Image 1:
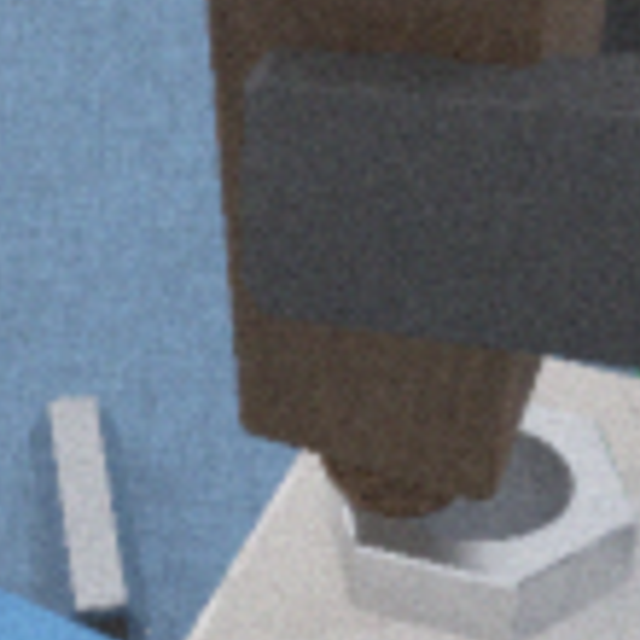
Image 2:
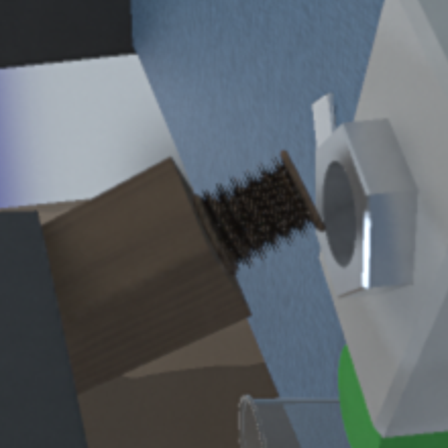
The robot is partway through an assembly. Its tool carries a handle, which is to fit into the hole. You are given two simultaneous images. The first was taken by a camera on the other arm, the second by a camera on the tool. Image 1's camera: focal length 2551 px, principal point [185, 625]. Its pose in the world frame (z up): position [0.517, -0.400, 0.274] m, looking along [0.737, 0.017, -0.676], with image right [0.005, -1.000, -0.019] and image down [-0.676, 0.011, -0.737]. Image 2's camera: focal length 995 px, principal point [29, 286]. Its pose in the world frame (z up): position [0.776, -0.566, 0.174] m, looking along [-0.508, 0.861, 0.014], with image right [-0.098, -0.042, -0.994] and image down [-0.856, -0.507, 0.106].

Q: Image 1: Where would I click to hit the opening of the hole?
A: [479, 480]

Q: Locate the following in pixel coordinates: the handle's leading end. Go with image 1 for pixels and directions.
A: [401, 443]

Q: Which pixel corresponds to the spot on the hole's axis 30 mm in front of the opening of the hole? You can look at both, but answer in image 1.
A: [500, 203]

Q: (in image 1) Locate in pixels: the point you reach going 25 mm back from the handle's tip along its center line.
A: [405, 308]

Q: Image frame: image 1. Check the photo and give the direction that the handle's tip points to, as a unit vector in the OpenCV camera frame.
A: [0.06, 0.38, 0.92]

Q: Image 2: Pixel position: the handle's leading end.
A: [306, 189]

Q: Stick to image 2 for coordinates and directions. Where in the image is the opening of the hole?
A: [338, 214]

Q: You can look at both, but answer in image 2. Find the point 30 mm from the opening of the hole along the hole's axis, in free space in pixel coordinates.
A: [153, 234]

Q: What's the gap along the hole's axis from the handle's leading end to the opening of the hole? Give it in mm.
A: 3.2 mm

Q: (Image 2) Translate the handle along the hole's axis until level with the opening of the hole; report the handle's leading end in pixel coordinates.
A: [325, 187]

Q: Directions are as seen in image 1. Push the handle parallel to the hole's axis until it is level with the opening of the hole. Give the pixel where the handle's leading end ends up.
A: [399, 471]

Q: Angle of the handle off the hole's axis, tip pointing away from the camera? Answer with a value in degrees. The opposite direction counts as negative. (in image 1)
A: +25.2

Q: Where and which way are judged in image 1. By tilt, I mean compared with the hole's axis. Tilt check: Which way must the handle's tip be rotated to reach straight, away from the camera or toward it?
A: The tip must be rotated 25.2° toward the camera.

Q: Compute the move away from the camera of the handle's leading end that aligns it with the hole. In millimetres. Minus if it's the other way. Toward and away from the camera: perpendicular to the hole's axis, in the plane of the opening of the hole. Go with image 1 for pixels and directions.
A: -0.7

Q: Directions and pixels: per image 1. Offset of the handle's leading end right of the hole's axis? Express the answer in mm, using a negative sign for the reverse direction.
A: -7.4

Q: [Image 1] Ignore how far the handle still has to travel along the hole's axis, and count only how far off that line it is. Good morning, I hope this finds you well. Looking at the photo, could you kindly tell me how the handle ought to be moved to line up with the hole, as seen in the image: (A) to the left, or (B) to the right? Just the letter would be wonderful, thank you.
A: B

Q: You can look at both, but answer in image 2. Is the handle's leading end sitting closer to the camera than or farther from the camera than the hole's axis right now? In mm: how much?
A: 5.8 mm farther

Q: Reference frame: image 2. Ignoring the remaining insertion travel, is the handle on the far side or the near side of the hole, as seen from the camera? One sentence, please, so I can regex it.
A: It is on the far side.

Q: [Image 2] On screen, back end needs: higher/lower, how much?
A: Higher, 20.8°

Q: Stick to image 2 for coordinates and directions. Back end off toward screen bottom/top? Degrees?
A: Toward screen bottom, 20.8°
